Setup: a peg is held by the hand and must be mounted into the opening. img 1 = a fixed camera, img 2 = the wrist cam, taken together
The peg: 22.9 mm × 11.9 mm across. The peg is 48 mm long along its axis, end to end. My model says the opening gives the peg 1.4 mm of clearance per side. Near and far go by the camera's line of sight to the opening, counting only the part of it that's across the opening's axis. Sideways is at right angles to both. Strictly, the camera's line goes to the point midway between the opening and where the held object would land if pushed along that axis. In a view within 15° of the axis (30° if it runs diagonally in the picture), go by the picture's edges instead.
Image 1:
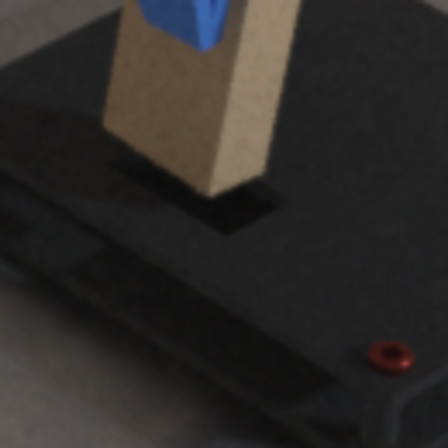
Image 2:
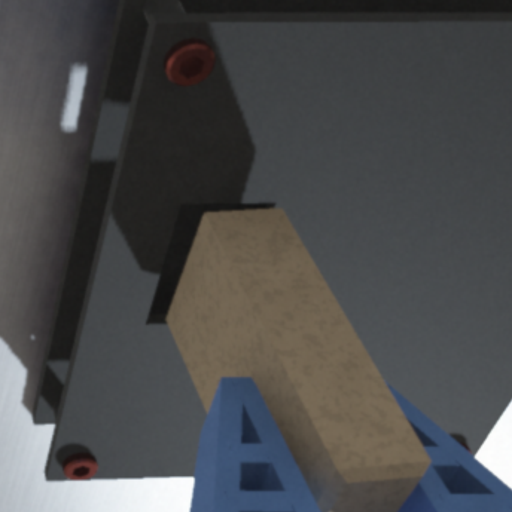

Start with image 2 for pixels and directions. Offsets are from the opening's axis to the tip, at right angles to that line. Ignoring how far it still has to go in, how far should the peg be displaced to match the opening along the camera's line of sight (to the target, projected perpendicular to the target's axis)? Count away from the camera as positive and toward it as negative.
+3 mm

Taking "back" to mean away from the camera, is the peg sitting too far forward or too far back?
too far forward

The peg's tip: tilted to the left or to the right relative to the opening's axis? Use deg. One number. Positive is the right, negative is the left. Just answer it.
-3

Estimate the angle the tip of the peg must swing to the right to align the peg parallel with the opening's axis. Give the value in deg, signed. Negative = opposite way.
3

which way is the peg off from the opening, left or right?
right

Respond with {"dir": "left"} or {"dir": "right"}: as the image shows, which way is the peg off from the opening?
{"dir": "right"}

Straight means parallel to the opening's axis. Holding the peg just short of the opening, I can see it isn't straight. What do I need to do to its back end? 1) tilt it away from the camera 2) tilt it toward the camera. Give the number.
2

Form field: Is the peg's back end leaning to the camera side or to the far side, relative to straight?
The back end leans 4° to the far side.
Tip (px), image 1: [181, 155]
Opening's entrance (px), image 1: [198, 182]
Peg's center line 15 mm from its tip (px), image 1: [197, 71]
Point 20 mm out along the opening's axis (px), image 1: [209, 70]
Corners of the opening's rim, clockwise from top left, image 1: [105, 164], [171, 129], [292, 200], [226, 237]
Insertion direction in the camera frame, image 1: [0.00, 0.74, 0.67]
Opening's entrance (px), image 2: [207, 266]
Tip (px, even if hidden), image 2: [218, 260]
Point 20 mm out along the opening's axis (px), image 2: [246, 358]
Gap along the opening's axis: 3 mm
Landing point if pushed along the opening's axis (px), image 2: [213, 248]
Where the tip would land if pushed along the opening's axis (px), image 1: [179, 171]
